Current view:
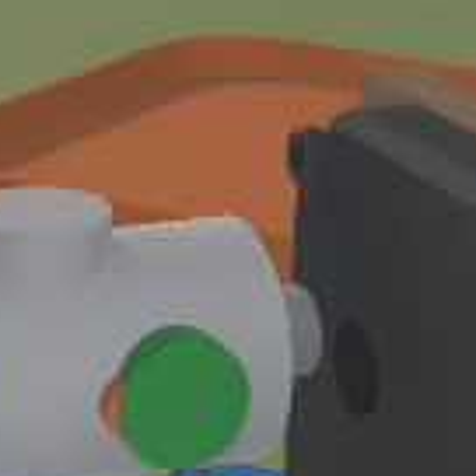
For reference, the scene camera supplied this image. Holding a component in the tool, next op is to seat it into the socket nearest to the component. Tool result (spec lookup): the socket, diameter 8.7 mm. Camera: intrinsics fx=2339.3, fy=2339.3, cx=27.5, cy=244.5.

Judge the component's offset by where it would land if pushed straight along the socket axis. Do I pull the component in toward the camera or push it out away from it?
Push it out away from the camera, 6 mm.
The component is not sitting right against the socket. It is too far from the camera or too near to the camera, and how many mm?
Too near to the camera, by 6 mm.
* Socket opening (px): (355, 369)
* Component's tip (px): (302, 329)
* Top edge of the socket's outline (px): (348, 320)
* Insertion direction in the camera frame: [0.95, -0.10, 0.31]
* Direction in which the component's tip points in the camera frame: [0.95, -0.10, 0.31]
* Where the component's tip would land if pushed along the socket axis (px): (379, 320)
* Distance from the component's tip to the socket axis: 7 mm
